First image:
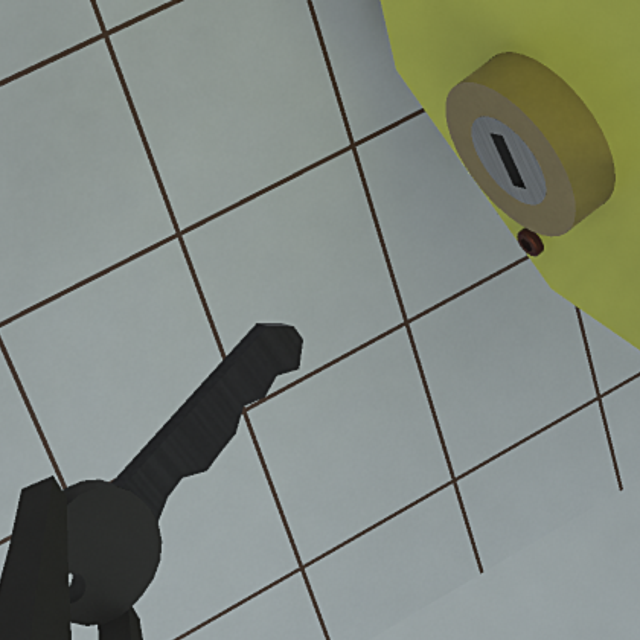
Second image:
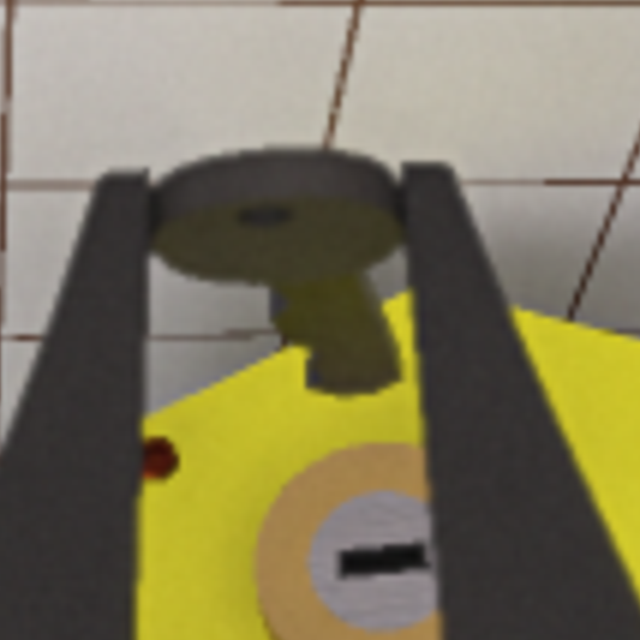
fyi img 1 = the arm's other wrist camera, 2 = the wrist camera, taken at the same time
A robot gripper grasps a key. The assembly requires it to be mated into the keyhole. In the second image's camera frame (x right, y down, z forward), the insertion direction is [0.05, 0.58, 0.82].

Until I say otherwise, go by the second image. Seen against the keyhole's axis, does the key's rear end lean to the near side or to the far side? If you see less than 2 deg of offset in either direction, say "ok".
near side

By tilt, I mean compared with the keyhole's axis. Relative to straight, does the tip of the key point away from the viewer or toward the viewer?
away

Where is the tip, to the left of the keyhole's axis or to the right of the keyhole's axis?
left

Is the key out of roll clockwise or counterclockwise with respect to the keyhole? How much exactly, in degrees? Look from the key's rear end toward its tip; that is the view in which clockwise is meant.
clockwise, 2 deg

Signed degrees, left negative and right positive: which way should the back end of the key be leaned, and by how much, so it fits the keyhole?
+6°

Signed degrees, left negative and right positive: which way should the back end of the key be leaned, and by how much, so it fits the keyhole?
+6°
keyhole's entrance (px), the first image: (508,160)
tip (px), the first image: (292,331)
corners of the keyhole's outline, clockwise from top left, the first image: (489,132), (502,135), (526,189), (513,185)
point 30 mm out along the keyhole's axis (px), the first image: (341,289)
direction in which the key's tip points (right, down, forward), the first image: [0.66, -0.72, 0.21]
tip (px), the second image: (357,381)
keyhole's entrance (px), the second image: (383,560)
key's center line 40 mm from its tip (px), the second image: (278,221)
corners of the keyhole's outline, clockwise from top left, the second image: (336,550), (427,541), (430,570), (339,579)
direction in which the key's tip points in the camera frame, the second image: [0.14, 0.42, 0.89]
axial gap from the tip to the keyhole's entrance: 39 mm
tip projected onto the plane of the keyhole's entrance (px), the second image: (377,561)
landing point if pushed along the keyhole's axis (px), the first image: (510,164)

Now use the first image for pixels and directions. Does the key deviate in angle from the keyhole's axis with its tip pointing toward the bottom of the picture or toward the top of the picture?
up

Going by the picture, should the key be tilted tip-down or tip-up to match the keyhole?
tip-down
